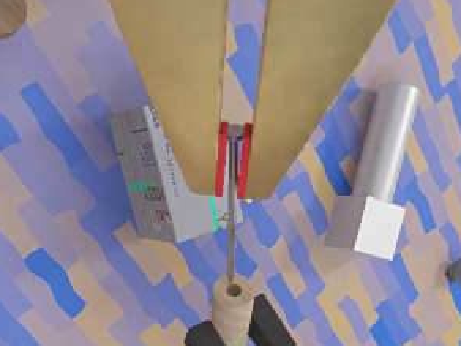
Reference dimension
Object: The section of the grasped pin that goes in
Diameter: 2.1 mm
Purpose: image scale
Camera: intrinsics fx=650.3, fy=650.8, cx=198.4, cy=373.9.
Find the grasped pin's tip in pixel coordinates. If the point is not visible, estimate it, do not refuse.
x=230, y=284

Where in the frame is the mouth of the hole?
x=233, y=290

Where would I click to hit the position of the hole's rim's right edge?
x=241, y=291

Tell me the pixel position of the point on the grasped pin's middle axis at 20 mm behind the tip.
x=231, y=228

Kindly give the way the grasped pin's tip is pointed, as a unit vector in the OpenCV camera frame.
[0.02, 0.58, 0.81]

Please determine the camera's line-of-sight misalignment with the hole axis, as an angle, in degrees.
38°

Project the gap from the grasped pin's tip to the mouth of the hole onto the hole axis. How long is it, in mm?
0.8 mm

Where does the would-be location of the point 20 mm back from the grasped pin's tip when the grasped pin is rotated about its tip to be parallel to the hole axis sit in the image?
x=236, y=233

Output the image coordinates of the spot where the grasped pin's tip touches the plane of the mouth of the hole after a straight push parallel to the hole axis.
x=230, y=286

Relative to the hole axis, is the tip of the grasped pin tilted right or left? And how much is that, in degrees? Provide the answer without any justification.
Right, 3°

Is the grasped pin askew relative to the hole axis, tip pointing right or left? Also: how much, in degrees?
Right, 3°

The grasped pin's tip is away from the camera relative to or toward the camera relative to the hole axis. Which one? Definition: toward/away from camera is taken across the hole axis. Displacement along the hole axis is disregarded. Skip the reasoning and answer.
Away

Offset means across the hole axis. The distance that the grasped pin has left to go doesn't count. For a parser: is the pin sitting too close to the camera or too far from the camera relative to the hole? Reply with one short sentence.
It is too far from the camera.

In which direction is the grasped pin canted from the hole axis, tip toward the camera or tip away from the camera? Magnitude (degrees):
Toward, 5°

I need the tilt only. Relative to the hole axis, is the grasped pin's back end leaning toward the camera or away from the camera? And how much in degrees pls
Away, 5°
